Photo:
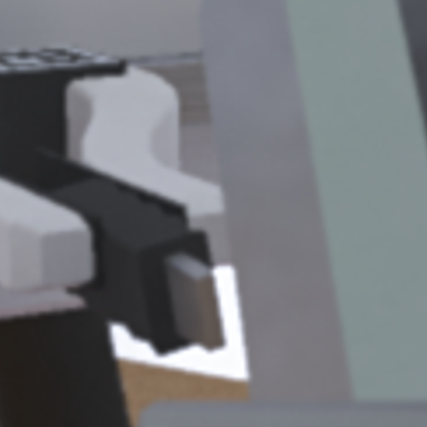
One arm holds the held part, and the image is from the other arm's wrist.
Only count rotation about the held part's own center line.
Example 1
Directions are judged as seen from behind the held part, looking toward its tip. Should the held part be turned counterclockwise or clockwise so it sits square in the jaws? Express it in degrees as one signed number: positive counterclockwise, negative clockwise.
+10
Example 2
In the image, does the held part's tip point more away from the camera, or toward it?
Toward
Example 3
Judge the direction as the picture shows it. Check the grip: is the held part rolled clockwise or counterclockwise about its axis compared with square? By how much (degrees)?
10 degrees counterclockwise
